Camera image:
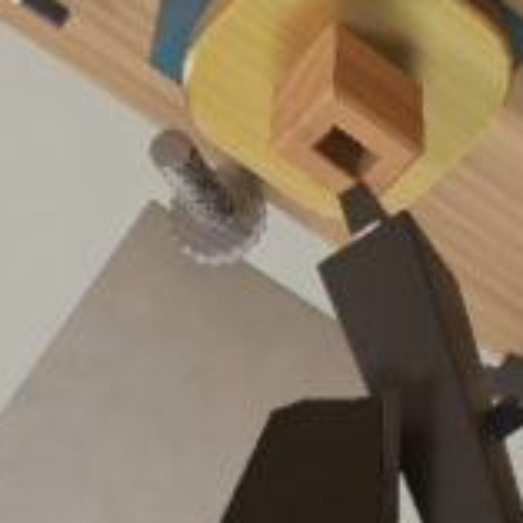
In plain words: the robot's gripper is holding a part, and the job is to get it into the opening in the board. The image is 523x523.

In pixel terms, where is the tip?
[363, 205]
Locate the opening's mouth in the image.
[347, 154]
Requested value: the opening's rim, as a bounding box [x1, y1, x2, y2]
[312, 126, 381, 182]
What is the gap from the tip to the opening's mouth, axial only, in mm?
4.4
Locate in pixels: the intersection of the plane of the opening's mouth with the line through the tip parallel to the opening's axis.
[363, 167]
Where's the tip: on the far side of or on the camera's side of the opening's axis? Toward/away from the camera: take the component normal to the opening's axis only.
far side
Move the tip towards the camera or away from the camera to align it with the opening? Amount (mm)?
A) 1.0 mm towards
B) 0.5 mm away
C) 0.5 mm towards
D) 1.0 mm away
A
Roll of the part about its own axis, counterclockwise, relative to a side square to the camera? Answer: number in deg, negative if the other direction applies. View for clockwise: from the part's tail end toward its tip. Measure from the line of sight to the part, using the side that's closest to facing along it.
13
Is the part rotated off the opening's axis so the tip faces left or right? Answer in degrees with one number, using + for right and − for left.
-10
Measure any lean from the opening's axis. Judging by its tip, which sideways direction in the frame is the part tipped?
Left
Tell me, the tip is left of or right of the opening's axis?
right
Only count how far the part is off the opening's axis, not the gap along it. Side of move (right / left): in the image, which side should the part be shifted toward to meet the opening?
Left
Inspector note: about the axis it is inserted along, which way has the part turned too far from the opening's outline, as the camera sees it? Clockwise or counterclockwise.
clockwise
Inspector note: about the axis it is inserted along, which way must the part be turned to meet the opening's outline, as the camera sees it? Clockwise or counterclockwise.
counterclockwise
